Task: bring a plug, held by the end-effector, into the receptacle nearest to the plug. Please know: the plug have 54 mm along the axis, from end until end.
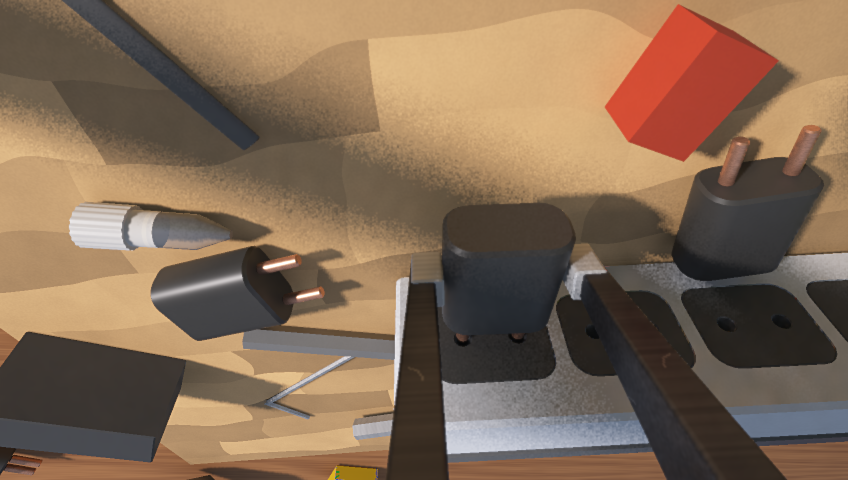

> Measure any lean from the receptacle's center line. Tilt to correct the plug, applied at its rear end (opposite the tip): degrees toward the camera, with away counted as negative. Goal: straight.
-2°
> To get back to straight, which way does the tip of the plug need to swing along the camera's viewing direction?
Toward the camera
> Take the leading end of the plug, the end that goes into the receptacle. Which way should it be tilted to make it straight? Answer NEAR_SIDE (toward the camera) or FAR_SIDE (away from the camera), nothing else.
NEAR_SIDE
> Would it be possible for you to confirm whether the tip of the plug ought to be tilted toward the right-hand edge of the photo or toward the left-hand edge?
It ought to be tilted toward the right-hand edge.
